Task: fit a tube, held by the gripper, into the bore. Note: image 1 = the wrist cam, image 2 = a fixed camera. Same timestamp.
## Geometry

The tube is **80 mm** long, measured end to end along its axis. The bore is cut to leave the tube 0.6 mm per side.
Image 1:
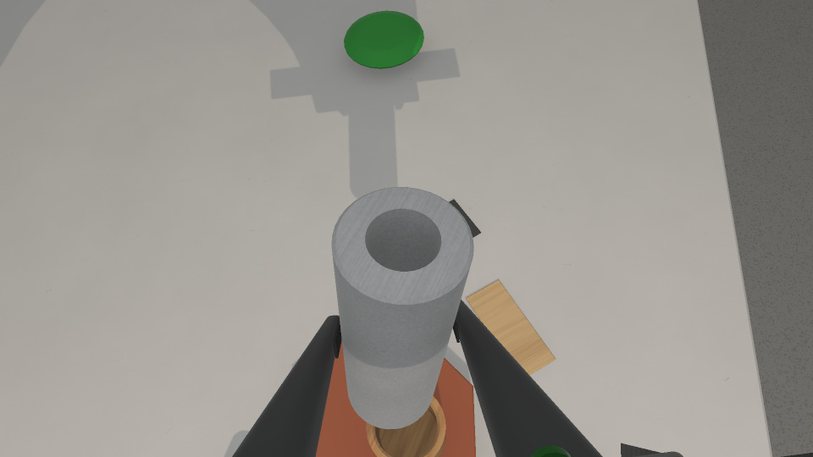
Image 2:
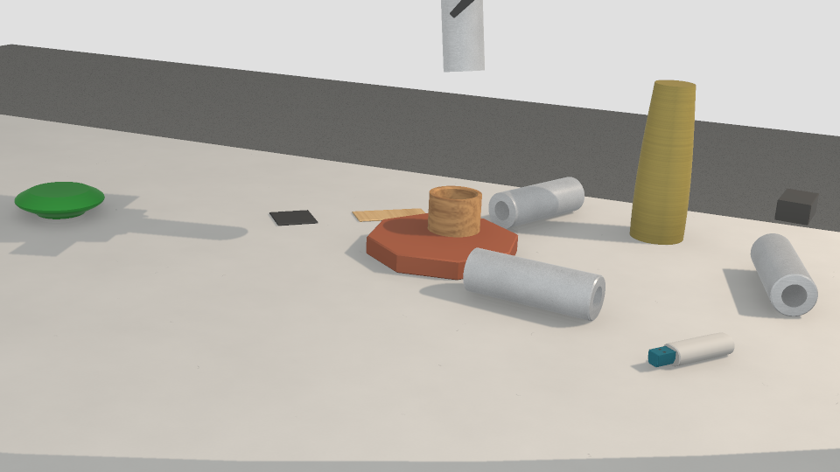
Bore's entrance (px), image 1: (405, 425)
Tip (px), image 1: (390, 384)
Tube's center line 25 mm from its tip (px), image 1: (393, 352)
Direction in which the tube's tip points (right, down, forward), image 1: [-0.06, 0.58, 0.81]
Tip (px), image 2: (464, 71)
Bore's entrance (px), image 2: (455, 192)
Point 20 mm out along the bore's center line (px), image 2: (457, 164)
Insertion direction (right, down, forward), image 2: [-0.04, 0.95, 0.31]
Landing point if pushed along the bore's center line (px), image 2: (457, 192)
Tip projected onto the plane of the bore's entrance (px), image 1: (408, 427)

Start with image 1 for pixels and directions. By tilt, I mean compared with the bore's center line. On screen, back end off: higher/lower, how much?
Higher, 6°

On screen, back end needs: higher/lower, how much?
Lower, 6°

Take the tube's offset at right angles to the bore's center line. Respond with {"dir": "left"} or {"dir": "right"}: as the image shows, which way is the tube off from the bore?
{"dir": "right"}

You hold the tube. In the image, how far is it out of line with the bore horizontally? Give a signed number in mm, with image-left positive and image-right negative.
-1 mm

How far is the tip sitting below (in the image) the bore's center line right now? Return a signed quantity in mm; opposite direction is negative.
+1

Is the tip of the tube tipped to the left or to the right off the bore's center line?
Left

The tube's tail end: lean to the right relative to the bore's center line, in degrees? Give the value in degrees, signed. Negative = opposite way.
+7

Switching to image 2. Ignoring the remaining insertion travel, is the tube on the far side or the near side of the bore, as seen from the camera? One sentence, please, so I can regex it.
It is on the far side.
